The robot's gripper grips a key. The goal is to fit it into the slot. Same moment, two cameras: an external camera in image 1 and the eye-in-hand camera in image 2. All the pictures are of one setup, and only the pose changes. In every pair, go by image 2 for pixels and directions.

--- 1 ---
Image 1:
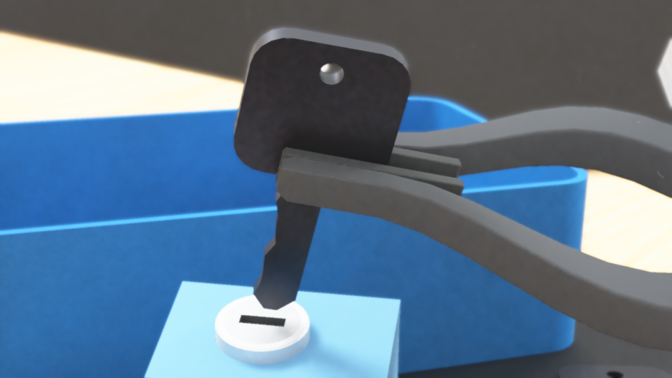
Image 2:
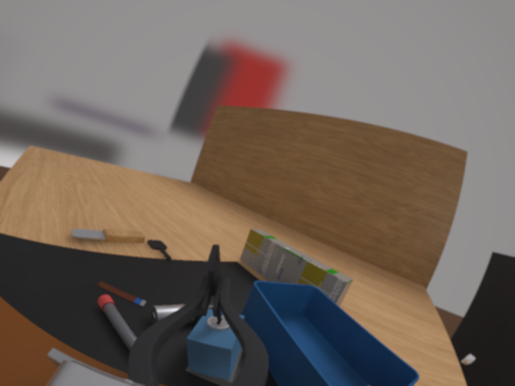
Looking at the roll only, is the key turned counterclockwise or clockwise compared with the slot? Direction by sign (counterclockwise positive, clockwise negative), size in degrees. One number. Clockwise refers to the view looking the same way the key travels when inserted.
+10
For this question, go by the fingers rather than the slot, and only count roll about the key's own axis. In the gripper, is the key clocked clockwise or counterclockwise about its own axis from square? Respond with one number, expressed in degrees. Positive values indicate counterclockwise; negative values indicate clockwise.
+1
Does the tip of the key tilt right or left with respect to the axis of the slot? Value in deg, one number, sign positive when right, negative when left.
+6
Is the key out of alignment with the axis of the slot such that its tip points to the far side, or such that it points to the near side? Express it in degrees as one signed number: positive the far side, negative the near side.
+12
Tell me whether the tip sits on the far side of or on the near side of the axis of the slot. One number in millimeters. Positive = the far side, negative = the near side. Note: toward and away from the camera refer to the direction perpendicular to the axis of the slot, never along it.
-1.5
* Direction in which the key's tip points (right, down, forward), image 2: [-0.01, 0.97, 0.25]

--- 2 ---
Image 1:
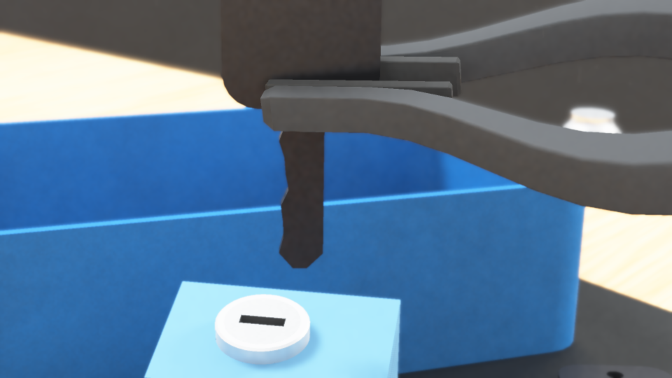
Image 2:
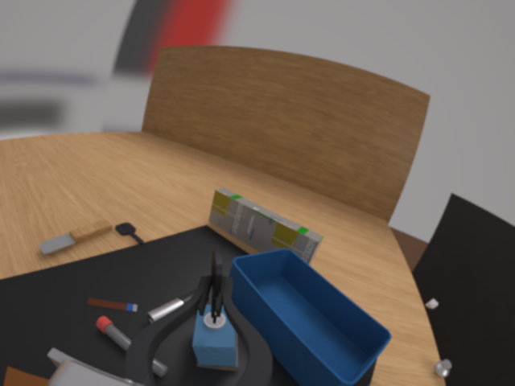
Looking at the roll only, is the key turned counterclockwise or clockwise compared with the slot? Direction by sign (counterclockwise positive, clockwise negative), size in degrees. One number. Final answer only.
+9
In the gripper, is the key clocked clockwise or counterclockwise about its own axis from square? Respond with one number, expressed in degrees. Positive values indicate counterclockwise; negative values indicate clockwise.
+13
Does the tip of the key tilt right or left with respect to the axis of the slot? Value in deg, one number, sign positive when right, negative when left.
-8
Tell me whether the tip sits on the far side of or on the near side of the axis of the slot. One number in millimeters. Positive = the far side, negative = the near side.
-7.0
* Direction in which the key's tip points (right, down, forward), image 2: [-0.16, 0.94, 0.32]

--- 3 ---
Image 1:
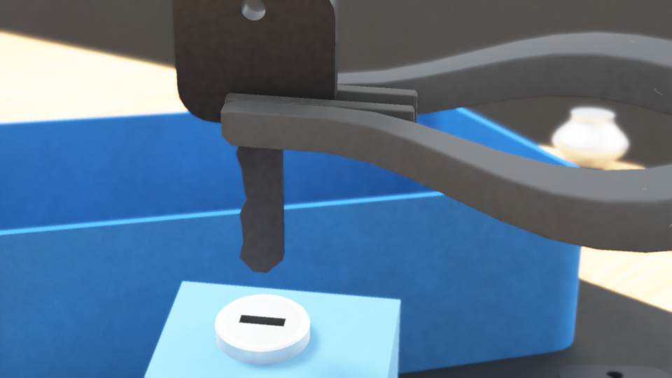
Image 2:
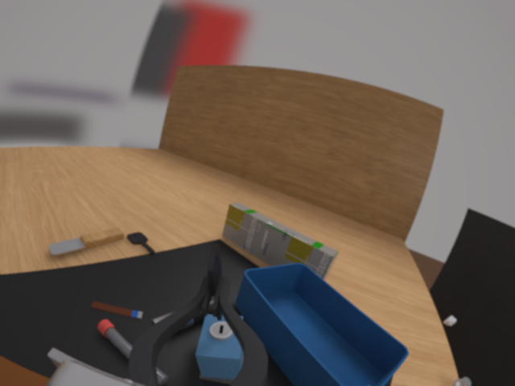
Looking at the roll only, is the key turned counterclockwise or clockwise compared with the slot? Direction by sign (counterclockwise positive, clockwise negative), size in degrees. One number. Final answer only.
0
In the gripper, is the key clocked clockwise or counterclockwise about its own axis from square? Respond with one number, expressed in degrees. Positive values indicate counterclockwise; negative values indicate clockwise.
0
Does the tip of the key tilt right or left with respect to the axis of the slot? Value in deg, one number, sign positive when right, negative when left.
0
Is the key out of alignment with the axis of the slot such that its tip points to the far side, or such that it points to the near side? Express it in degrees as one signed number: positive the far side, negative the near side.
0
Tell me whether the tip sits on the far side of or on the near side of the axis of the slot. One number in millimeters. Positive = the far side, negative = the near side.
0.0
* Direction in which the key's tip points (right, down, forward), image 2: [-0.01, 0.97, 0.25]
